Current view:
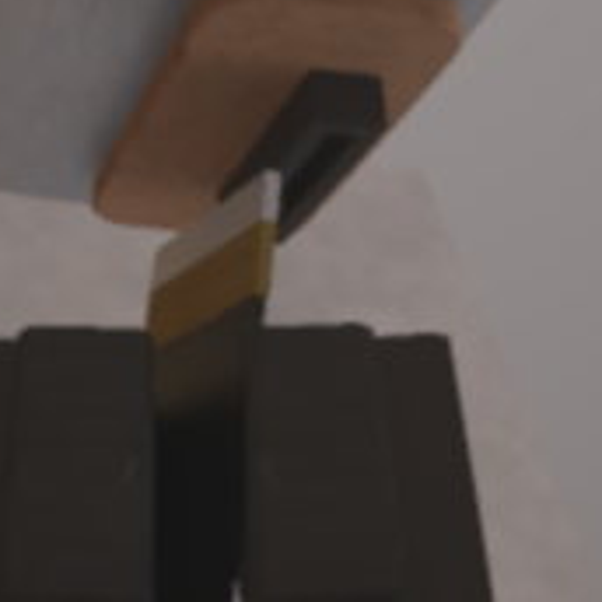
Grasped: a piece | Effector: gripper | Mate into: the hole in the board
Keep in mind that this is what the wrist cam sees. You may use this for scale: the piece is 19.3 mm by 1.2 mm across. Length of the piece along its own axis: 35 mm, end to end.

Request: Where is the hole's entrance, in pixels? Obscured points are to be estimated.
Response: (296, 189)

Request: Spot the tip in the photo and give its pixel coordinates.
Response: (213, 215)

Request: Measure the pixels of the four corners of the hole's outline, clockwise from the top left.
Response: (328, 135), (355, 137), (269, 235), (246, 233)

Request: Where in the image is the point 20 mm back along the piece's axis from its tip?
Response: (184, 452)

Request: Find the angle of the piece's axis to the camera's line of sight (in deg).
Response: 65

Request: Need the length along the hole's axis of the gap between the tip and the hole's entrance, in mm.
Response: 5

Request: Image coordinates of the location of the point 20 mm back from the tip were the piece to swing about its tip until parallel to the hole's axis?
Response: (218, 454)

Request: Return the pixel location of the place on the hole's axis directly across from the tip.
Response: (300, 243)

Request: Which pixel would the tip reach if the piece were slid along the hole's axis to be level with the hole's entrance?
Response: (212, 159)

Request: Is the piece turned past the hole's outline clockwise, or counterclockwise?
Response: clockwise

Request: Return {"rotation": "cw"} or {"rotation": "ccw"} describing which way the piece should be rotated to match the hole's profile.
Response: {"rotation": "ccw"}

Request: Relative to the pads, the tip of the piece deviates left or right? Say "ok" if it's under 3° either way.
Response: right

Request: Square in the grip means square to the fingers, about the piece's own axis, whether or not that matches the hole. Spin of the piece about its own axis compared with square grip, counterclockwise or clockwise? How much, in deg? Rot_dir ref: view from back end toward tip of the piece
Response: 26° clockwise

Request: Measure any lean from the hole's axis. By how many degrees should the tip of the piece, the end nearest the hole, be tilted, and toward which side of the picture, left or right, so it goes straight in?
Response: 7° to the left

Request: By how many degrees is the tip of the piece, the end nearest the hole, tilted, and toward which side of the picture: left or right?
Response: 7° to the right

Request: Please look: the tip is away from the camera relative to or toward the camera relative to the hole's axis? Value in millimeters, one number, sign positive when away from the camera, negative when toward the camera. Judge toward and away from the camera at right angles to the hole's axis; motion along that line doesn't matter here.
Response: -7

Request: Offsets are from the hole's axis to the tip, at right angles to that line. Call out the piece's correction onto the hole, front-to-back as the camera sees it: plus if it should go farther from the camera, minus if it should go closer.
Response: +7 mm

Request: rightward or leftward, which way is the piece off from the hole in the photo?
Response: leftward

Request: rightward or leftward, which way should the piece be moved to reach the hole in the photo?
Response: rightward
